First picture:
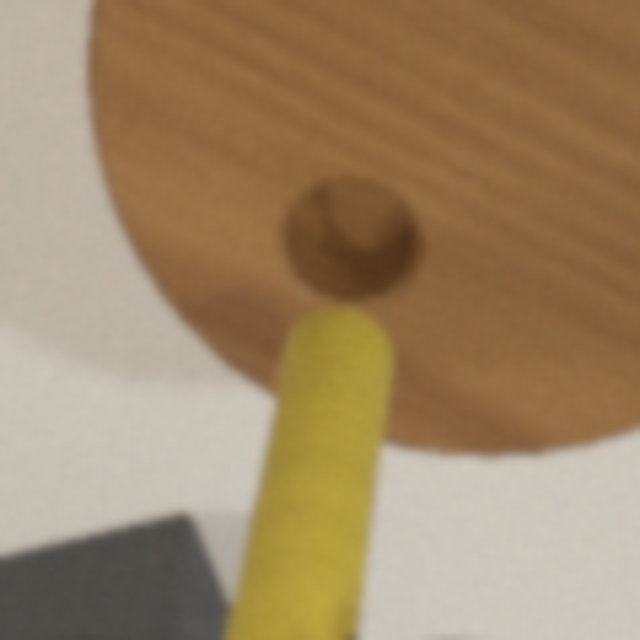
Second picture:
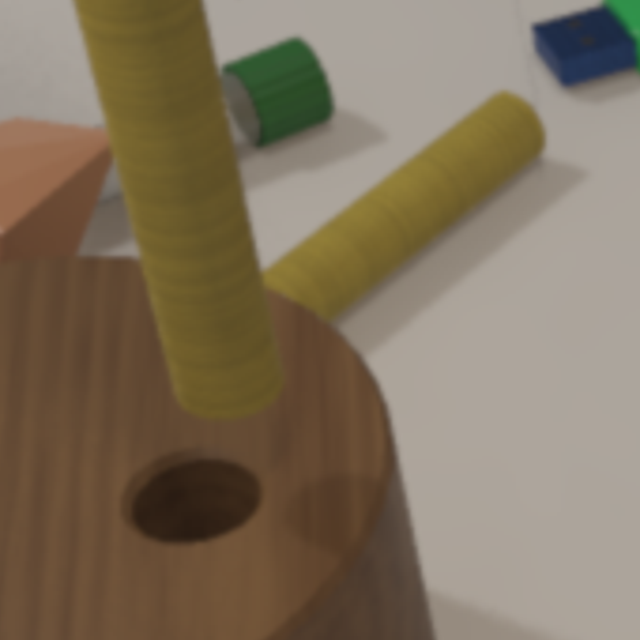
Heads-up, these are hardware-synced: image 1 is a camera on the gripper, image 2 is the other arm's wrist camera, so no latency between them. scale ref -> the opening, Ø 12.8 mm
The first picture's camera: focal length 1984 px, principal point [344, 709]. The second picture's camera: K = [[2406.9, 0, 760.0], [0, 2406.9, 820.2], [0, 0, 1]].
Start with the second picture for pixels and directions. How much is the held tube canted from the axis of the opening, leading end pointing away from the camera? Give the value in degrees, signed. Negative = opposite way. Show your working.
Leading end at [229, 384]
30 mm back along its center line: [165, 113]
If it were straight, that would be at [156, 104]
The difference has a component of 9.7 px toward the camera
At about 6.2 px/mm, that's 9.7 / 6.2 = 1.6 mm
Its rear end leans asin(1.6 / 30) = 3° that way, so its leading end points away from the camera
Answer: 3
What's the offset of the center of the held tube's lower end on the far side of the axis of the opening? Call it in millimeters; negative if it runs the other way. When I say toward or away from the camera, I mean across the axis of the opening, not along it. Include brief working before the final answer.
The second picture: leading end at [229, 384], opening at [194, 494]
The first picture: leading end at [338, 356], opening at [349, 246]
Let g be the gap along the axis, d the offset away from the second picture's camera, and s the offset to the right in the second picture
s ≈ 6.0 mm
In the second picture it looks 9.2 mm out along the axis: 0.78 g + 0.62 d - 0.01 s = 9.2
In the first picture it looks -0.5 mm across the axis (right is positive): 0.96 d - 0.27 s = -0.5
Solving: g = 10.9 mm, d = 1.2 mm
Answer: 1.2
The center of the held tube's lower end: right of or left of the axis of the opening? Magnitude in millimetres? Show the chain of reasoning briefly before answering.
Leading end at [229, 384], opening at [194, 494]
Gap along the axis ≈ 10.9 mm
Pushed straight in, it lands at [253, 472]
Its miss has a component of 62.2 px right
Scale that way ≈ 10.34 px/mm
Offset = 62.2 / 10.34 = 6.0 mm
Answer: right, 6.0 mm
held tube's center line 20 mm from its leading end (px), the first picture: [320, 469]
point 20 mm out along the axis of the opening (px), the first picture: [345, 347]
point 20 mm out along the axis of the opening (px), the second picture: [146, 327]
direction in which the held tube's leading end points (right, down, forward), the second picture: [0.01, 0.63, 0.77]
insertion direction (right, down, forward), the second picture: [0.05, 0.66, 0.75]
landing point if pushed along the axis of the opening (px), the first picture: [341, 302]
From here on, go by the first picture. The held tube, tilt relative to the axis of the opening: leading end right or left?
right
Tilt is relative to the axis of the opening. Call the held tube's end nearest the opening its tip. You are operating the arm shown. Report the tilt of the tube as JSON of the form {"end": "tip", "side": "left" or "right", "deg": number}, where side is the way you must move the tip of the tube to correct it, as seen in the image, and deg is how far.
{"end": "tip", "side": "left", "deg": 3}
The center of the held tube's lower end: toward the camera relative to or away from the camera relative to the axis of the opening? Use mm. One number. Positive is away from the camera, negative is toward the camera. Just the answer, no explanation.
6.1
